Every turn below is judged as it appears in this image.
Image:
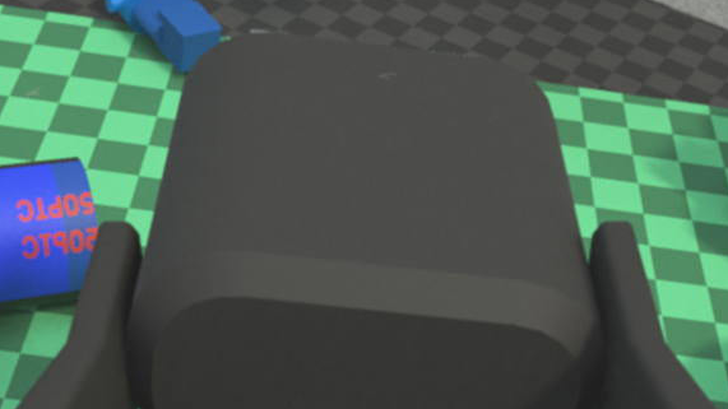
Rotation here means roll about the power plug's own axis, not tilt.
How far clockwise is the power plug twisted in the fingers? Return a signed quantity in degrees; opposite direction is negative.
+8

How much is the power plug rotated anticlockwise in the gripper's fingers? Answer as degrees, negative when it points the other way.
-8
